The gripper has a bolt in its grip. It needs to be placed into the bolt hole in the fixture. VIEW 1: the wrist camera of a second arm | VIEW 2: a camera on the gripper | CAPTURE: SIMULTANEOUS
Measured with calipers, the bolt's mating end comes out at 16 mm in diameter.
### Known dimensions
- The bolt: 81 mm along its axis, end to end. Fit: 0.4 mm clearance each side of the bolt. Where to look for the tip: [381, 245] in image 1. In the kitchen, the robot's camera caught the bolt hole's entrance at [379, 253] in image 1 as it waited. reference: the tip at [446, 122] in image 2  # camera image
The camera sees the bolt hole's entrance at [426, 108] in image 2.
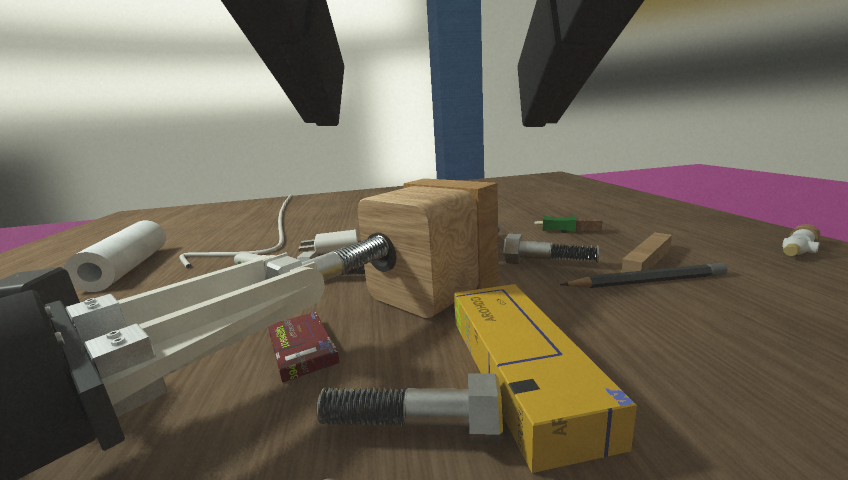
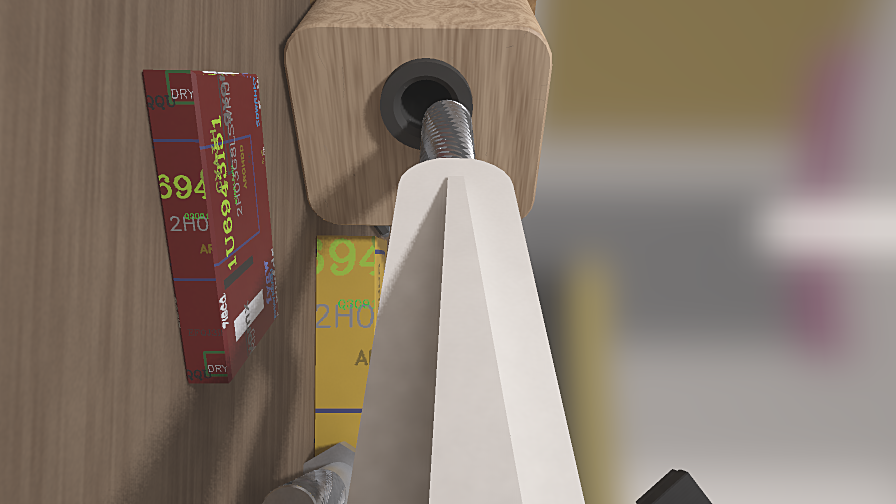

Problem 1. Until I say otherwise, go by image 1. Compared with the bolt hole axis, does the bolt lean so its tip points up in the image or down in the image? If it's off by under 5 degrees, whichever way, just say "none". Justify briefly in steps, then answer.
Tip at [381, 245]
50 mm back along its center line: [322, 268]
If it were straight, that would be at [322, 268]
The difference has a component of 0.0 px up in the image
At about 1.62 px/mm, that's 0.0 / 1.62 = 0.0 mm
Its rear end leans asin(0.0 / 50) = 0° that way
Answer: none
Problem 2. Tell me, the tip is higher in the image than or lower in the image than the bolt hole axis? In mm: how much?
higher, 4.2 mm
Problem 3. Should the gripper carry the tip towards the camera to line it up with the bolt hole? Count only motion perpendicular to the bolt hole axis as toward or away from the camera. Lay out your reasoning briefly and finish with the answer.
Image 1: tip at [381, 245], bolt hole at [379, 253]
Image 2: tip at [446, 122], bolt hole at [426, 108]
Let g be the gap along the axis, d the offset away from image 1's camera, and s the offset downward in image 1
s ≈ -4.2 mm
In image 1 it looks -3.6 mm out along the axis: 0.79 g + 0.61 d + 0.01 s = -3.6
In image 2 it looks 3.8 mm out along the axis: 0.39 g - 0.82 d + 0.43 s = 3.8
Solving: g = 0.6 mm, d = -6.6 mm
Answer: no
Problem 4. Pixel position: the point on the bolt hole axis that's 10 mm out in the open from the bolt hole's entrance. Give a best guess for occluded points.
[368, 257]
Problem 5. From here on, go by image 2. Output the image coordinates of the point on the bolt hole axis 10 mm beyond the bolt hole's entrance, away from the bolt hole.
[425, 121]
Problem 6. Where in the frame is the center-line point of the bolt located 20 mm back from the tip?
[447, 151]
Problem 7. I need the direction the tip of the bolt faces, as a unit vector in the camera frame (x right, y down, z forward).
[-0.01, -0.61, 0.79]
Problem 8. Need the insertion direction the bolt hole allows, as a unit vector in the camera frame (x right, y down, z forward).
[-0.01, -0.61, 0.79]
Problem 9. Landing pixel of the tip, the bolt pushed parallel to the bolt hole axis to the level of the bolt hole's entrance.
[446, 121]
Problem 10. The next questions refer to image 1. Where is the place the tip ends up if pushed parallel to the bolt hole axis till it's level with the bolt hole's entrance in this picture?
[382, 245]
